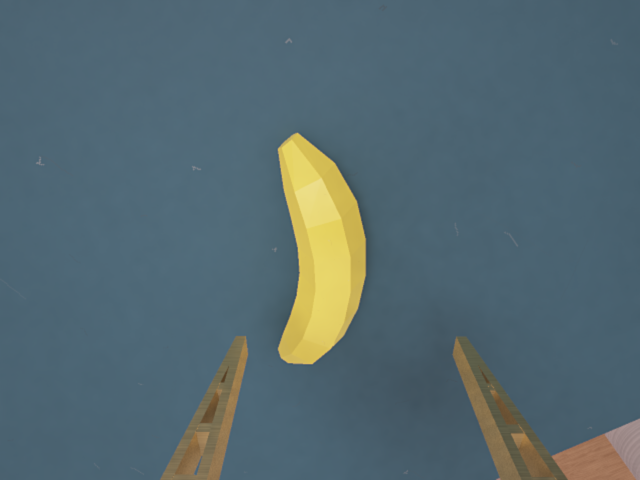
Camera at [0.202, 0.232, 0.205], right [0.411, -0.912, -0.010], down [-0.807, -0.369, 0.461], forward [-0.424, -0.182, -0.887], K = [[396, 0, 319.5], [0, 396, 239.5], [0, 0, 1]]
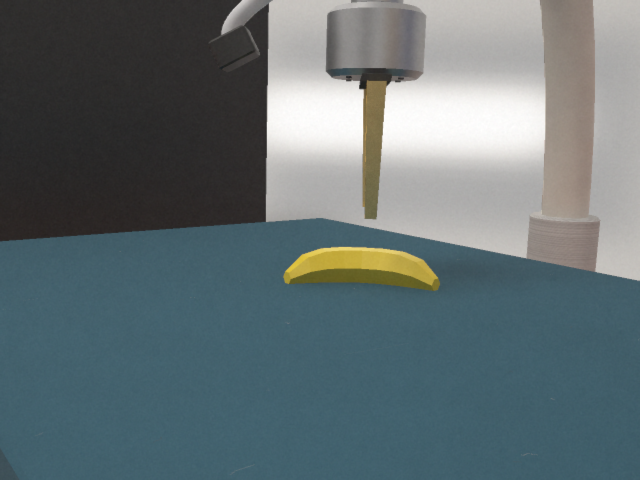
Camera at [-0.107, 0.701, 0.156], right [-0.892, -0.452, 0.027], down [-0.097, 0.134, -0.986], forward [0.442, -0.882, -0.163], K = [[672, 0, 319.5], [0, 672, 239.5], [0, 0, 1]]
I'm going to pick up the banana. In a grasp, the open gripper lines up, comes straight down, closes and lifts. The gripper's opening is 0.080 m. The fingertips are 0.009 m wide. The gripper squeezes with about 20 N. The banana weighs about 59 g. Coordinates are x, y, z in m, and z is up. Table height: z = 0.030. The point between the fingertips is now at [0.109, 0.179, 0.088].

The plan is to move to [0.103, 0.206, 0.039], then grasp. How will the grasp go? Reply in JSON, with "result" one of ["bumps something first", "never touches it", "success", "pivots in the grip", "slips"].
{"result": "success"}

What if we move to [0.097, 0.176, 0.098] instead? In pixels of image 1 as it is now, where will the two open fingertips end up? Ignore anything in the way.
[238, 388] and [450, 389]

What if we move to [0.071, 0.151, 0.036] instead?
[288, 342] and [432, 343]
